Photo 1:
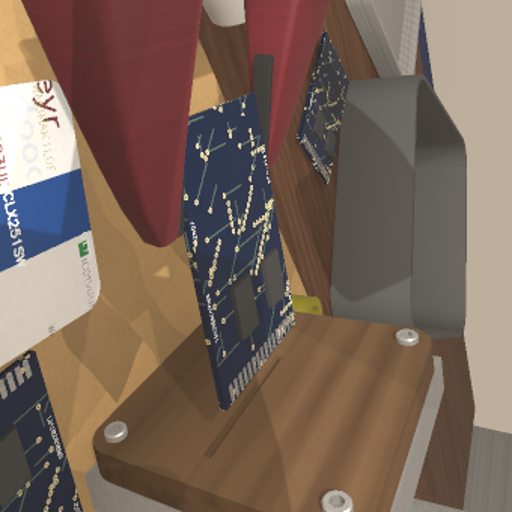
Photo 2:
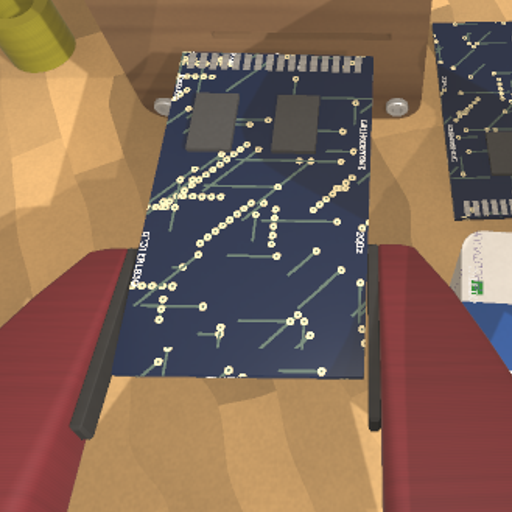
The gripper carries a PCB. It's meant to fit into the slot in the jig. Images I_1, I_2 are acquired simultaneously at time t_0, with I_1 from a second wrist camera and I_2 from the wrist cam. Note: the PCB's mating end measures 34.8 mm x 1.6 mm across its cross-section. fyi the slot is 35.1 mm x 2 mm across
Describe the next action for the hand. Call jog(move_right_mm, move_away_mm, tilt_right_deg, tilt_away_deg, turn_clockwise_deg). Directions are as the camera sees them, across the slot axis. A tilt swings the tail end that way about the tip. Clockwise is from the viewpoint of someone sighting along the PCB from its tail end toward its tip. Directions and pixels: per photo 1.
jog(-4.7, -1.0, 1, -2, 0)
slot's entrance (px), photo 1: (246, 400)
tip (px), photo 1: (261, 361)
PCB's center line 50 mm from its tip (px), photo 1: (219, 141)
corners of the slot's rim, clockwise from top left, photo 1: (275, 355), (282, 356), (211, 458), (202, 455)
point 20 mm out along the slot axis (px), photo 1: (232, 319)
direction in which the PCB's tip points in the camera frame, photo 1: [0.20, 0.97, 0.17]
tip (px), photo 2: (279, 56)
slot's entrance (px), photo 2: (302, 36)
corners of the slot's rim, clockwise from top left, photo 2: (210, 32), (391, 33), (391, 40), (213, 39)
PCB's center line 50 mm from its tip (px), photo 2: (245, 327)
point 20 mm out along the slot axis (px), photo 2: (295, 118)
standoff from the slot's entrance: 8.3 mm
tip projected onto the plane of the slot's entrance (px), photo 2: (282, 23)
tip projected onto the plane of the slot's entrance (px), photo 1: (267, 394)
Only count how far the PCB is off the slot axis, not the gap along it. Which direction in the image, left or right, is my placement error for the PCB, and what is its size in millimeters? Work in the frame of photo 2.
Left, 3.9 mm
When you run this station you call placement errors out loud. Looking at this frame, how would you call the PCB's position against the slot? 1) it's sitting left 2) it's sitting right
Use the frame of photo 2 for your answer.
1
